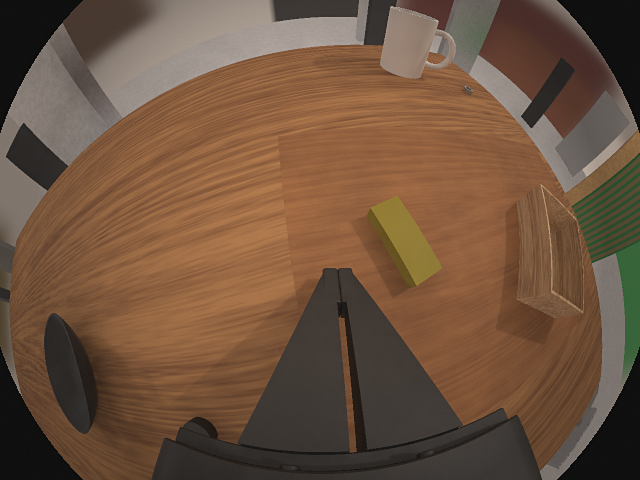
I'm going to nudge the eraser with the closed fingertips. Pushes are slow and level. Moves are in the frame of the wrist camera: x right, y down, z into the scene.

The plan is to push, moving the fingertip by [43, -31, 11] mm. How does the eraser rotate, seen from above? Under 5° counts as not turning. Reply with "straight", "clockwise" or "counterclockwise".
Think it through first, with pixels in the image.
The push goes from [337, 276] to [398, 227].
In the image, it goes mostly right.
The center of mass is at [404, 240].
The push's line passes above the center of mass.
Pushing right, above the center of mass, turns it clockwise.
Answer: clockwise
